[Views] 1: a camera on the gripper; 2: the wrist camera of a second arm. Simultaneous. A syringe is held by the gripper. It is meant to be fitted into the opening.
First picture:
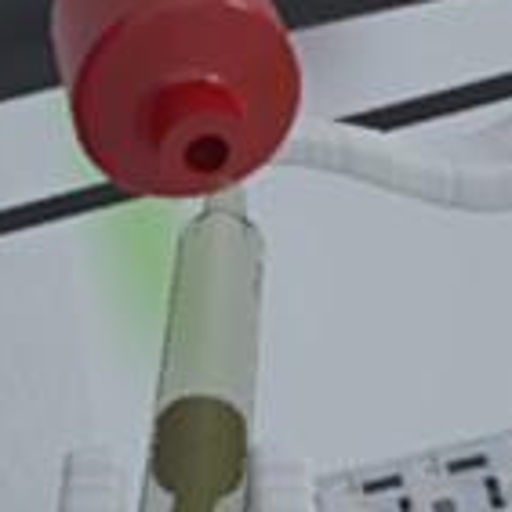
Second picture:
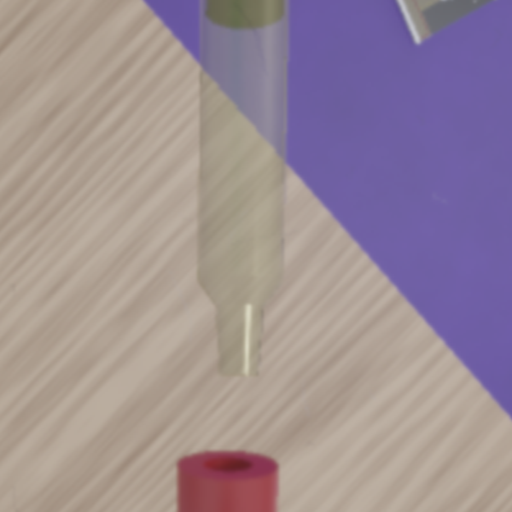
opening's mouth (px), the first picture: (206, 154)
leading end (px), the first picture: (226, 193)
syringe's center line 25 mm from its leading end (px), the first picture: (213, 318)
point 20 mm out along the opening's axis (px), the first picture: (236, 239)
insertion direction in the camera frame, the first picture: [-0.16, -0.59, 0.79]
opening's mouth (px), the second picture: (227, 464)
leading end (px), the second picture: (238, 375)
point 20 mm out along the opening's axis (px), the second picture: (230, 304)
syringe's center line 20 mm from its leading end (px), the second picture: (241, 208)
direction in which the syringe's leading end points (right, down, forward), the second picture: [-0.01, 1.00, 0.06]
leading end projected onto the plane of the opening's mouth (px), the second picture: (236, 465)
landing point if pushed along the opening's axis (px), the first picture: (209, 146)

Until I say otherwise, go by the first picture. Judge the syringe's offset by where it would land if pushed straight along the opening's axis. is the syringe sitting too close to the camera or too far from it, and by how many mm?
too close to the camera, 1 mm

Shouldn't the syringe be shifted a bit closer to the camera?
No

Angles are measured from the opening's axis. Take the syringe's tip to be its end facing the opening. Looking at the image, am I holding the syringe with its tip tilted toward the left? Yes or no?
No

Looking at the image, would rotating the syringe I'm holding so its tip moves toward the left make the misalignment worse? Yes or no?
No

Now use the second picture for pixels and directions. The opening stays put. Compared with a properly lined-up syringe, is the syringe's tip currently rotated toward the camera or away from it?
The tip is rotated 15° toward the camera.
